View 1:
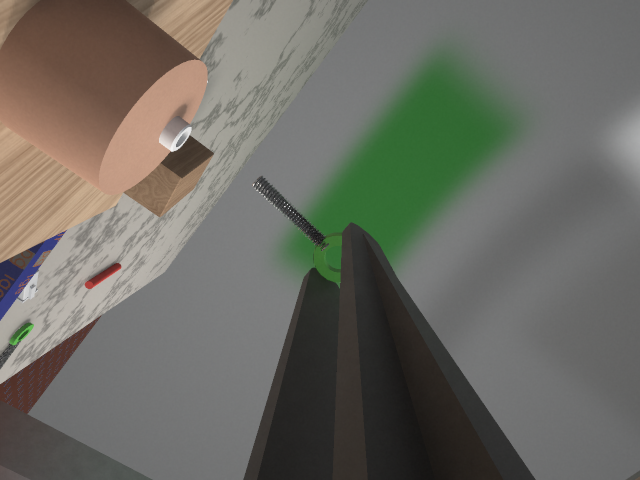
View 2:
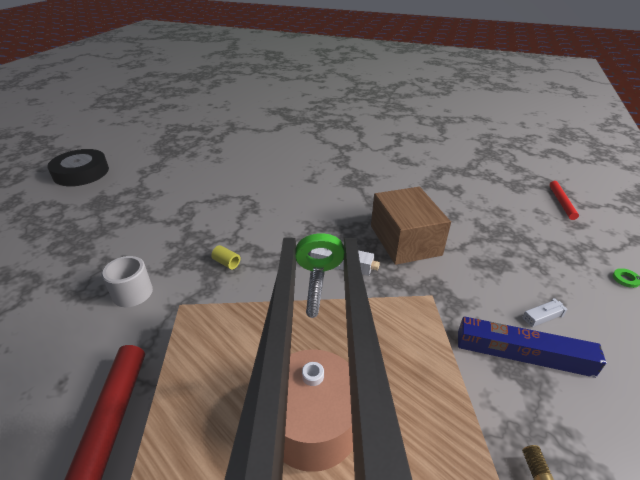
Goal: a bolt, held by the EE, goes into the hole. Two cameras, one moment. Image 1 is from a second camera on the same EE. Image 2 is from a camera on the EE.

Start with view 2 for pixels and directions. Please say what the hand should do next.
Swing the bolt's back end 5° to the left and 8° further from the camera, pivoting on its tip. Shift the bolt 11 mm nearer to the camera. Then push it straight in.

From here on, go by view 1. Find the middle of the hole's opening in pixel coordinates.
[182, 139]

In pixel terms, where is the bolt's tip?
[257, 180]

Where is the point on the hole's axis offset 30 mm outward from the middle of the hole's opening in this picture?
[272, 205]

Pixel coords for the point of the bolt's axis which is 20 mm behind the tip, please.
[303, 224]

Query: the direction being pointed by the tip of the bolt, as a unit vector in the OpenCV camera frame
[-0.72, -0.69, -0.08]

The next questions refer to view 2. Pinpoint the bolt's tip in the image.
[312, 312]

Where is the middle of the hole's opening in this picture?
[312, 370]

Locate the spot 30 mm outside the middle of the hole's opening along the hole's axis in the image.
[312, 321]

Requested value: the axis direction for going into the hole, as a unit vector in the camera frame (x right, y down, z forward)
[0.00, 0.78, 0.63]

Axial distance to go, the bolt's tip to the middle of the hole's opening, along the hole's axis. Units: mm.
22 mm

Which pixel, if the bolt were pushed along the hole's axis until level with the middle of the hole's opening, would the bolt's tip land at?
[312, 347]

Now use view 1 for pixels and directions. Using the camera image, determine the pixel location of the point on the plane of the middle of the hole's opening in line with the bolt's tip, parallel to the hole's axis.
[197, 135]

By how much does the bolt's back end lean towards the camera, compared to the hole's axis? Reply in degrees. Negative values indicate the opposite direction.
7

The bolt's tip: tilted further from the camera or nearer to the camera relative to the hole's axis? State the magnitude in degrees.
7° further

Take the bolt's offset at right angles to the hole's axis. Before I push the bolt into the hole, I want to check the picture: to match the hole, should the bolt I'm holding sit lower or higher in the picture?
lower
